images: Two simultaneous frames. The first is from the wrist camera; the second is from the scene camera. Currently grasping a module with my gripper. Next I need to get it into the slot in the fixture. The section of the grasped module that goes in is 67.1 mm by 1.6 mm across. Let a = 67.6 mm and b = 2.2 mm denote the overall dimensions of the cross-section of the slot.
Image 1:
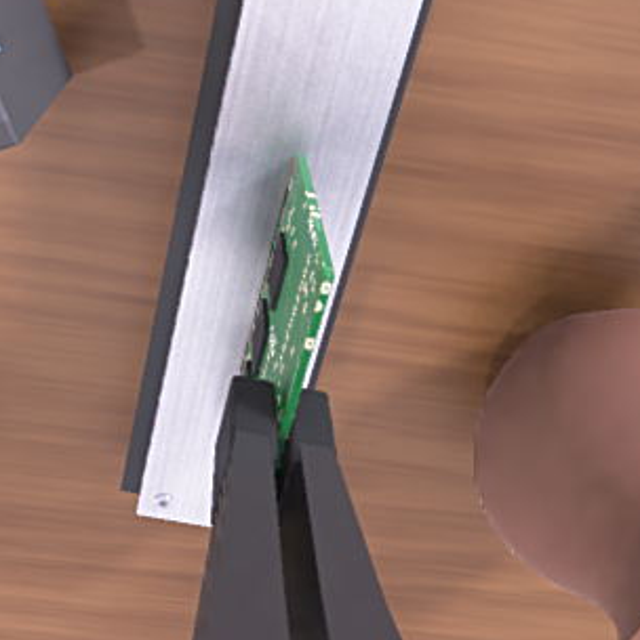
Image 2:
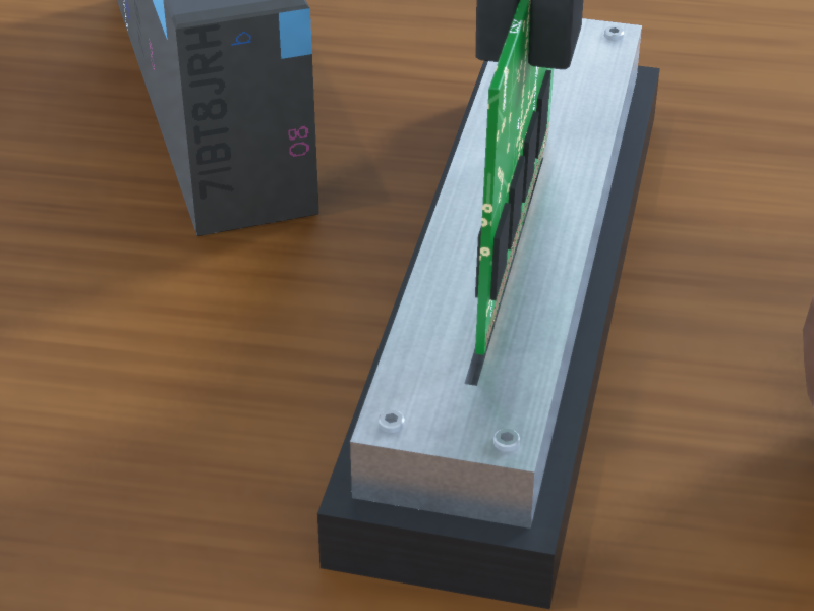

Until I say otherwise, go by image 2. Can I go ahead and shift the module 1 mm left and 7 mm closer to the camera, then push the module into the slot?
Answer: Yes. It's already straight, so go ahead.
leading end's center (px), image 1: (261, 309)
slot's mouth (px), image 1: (253, 338)
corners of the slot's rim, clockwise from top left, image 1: (285, 190), (297, 192), (225, 465), (216, 463)
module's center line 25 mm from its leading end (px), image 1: (265, 372)
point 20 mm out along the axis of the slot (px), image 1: (254, 389)
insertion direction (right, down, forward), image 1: [-0.01, -0.47, 0.89]
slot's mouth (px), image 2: (507, 261)
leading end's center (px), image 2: (514, 236)
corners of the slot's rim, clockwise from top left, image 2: (532, 158), (543, 159), (477, 383), (465, 381)
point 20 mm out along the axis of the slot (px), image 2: (511, 172)
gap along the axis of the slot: 0 mm
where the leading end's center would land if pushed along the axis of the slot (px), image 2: (514, 237)
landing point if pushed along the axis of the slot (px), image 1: (261, 308)
